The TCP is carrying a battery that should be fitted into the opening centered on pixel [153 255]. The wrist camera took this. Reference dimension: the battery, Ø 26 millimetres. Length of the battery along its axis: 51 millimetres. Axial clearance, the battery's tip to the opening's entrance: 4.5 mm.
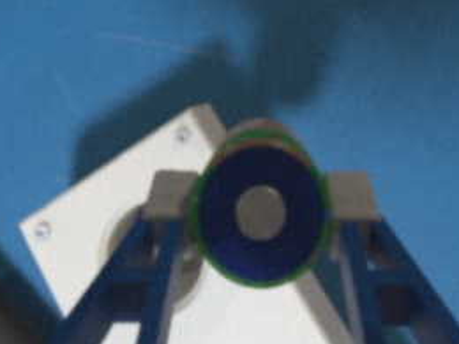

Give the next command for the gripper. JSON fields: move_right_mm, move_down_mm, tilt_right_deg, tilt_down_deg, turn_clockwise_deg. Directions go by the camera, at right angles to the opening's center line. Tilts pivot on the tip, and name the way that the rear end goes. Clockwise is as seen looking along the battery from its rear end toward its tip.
{"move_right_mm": -29.3, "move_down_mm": 22.8, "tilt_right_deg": -4, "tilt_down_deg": -1, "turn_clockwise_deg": 0}
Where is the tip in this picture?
(261, 168)
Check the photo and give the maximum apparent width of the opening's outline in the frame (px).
110 px
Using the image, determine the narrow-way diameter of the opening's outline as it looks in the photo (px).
98 px
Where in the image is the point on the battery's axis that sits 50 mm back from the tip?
(261, 212)
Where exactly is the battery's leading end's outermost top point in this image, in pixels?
(261, 118)
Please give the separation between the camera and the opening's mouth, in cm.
18.2 cm
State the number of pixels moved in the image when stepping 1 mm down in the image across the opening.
4.1
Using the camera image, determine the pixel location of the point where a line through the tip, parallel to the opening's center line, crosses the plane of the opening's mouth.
(262, 166)
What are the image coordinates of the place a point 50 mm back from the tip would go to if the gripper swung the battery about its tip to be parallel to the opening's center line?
(244, 207)
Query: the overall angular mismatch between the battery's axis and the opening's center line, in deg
3.6°
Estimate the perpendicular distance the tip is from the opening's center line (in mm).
37.2 mm
